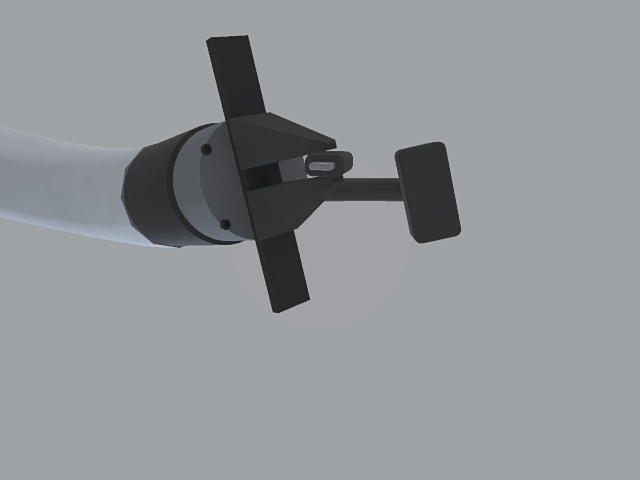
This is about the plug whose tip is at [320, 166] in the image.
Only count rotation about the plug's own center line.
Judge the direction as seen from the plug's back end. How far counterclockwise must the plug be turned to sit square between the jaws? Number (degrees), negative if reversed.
-14
